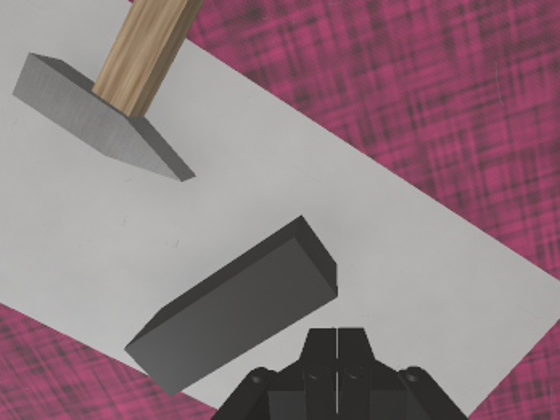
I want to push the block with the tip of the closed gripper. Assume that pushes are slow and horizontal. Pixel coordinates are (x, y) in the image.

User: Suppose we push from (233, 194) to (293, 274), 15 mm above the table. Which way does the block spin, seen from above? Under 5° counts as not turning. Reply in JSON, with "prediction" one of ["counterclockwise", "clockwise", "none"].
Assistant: {"prediction": "clockwise"}
